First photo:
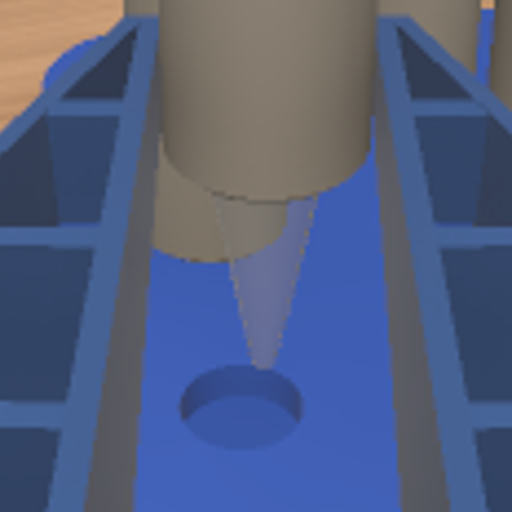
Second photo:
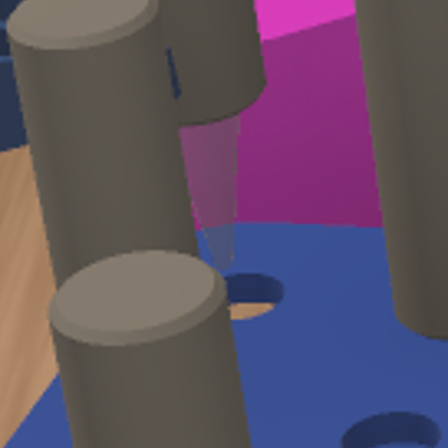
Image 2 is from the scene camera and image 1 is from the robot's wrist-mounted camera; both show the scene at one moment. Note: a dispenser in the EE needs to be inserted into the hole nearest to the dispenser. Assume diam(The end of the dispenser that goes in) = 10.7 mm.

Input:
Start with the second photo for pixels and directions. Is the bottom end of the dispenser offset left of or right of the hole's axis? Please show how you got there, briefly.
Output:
Bottom at (224, 265), hole at (238, 296)
Gap along the axis ≈ 5.8 mm
Pushed straight in, it lands at (230, 304)
Its miss has a component of 9.1 px left
Scale that way ≈ 7.68 px/mm
Offset = 9.1 / 7.68 = 1.2 mm
=> left
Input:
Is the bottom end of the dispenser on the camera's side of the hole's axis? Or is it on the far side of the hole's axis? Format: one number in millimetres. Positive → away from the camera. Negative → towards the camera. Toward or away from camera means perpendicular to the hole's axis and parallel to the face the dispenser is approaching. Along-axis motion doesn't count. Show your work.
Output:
The second photo: bottom at (224, 265), hole at (238, 296)
The first photo: bottom at (263, 363), hole at (241, 405)
Let g be the gap along the axis, d the offset away from the second photo's camera, and s the offset to the right in the second photo
s ≈ -1.2 mm
In the second photo it looks 4.2 mm out along the axis: 0.88 g + 0.48 d = 4.2
In the first photo it looks 2.1 mm across the axis (right is positive): -0.86 d - 0.51 s = 2.1
Solving: g = 5.7 mm, d = -1.7 mm
=> -1.7
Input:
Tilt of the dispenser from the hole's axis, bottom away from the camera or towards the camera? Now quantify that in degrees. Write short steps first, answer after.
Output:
If it were straight, the dispenser would be seen about 62° from end-on
It's seen about 61° from end-on
Its tail end leans 62 - 61 = 1° towards the camera, so its bottom points away from the camera
=> away, 1°
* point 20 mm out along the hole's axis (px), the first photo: (240, 243)
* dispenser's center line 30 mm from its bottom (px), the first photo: (266, 91)
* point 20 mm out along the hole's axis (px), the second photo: (217, 160)
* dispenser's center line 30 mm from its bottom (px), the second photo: (190, 56)
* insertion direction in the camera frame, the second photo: [0.12, 0.83, 0.54]
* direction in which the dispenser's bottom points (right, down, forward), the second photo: [0.12, 0.83, 0.54]
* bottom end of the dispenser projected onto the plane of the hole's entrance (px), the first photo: (263, 406)
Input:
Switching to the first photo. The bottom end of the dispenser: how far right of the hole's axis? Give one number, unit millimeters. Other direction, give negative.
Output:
2.1
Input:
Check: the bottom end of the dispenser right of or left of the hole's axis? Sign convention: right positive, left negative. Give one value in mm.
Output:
2.1
